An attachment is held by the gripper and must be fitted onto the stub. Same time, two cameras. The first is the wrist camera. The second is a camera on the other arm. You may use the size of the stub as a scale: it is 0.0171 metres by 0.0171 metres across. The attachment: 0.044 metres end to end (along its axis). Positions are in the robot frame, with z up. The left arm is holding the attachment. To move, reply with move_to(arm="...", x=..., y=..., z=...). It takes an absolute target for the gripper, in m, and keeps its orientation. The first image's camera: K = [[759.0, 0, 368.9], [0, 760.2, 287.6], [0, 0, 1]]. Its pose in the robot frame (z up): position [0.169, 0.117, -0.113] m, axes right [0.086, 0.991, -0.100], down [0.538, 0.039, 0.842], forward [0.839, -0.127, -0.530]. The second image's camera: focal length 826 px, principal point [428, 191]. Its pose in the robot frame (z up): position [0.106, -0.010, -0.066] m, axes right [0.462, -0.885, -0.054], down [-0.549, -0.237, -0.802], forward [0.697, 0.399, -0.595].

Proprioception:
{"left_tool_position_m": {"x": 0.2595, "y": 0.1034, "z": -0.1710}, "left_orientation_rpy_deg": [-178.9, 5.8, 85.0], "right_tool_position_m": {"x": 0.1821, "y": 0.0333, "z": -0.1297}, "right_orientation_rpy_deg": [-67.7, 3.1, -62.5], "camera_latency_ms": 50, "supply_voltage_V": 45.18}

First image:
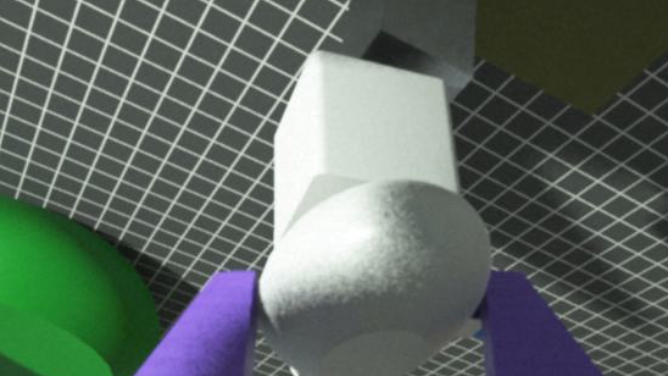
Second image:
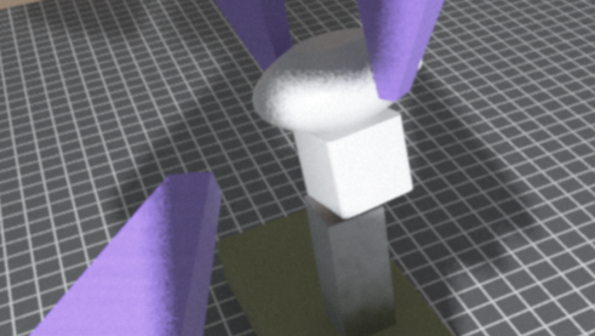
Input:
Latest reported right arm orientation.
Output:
[-67.7, 3.1, -62.5]
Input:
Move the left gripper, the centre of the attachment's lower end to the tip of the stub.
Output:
move_to(arm="left", x=0.2600, y=0.1099, z=-0.1770)
